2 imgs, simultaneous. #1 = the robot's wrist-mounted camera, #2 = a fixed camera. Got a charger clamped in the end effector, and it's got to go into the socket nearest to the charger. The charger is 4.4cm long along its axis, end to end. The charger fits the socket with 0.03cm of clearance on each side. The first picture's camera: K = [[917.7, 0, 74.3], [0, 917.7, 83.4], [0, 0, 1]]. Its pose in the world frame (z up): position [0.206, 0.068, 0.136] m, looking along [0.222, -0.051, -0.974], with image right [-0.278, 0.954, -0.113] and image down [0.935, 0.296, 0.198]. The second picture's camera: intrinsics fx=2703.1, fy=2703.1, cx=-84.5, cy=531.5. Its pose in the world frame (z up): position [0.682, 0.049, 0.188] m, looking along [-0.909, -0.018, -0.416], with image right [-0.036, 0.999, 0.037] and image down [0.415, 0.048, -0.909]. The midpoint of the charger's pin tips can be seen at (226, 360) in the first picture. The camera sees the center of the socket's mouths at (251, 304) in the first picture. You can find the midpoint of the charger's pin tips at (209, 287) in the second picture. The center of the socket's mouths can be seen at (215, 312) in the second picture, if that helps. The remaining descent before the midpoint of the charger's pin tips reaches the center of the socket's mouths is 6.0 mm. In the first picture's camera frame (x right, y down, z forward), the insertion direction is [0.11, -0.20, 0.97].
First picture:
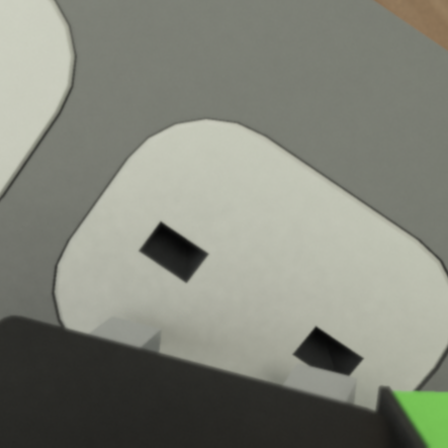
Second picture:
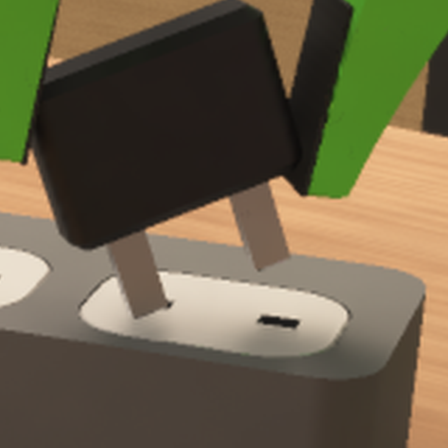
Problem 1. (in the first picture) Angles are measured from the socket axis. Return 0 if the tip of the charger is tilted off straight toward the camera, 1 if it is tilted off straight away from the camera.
1
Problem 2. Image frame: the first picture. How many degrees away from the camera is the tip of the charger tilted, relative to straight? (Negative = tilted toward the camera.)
9°
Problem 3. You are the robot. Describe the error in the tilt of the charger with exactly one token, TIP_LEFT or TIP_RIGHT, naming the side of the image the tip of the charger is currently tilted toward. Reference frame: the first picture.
TIP_RIGHT
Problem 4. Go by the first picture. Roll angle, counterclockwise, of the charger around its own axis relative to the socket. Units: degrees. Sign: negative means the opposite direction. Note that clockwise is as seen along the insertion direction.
+31
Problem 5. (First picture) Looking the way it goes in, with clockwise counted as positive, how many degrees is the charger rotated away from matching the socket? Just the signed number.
-31
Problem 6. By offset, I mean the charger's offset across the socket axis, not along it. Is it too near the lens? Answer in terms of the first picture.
No
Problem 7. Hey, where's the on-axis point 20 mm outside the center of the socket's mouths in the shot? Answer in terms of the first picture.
(266, 394)
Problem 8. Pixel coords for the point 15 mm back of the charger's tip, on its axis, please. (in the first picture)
(181, 414)
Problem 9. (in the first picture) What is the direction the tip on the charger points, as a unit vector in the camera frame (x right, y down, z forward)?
[0.44, -0.08, 0.89]
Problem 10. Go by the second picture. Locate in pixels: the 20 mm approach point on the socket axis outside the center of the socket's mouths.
(224, 198)
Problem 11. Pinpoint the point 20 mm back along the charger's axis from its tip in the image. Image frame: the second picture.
(175, 177)
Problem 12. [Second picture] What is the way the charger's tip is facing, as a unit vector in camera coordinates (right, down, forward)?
[0.32, 0.87, 0.38]
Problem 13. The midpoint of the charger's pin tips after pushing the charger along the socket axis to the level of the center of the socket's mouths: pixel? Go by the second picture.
(206, 321)
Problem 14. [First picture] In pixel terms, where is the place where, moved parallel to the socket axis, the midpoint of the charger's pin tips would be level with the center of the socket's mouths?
(224, 336)
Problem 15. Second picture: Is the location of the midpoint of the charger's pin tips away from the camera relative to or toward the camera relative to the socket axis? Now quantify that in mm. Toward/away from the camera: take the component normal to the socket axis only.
toward, 5 mm
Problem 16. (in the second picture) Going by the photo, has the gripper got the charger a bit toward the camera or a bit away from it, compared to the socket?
A bit toward the camera, 5 mm.
